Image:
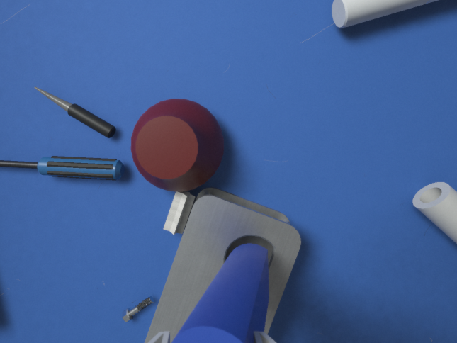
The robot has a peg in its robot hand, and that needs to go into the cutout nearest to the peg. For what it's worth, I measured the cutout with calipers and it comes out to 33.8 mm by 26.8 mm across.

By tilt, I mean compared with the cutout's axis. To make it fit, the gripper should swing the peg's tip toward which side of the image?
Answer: Left
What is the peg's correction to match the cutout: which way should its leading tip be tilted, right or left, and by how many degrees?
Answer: Left, 11 degrees
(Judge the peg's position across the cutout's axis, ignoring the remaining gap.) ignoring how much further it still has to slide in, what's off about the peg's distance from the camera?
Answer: it's too far
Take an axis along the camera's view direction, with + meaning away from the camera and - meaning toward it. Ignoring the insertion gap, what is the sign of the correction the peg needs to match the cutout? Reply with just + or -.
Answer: -
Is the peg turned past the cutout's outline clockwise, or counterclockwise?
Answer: counterclockwise
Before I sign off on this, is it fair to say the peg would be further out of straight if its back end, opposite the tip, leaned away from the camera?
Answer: No
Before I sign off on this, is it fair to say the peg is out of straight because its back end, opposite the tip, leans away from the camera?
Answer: No
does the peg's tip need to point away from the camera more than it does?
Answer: no
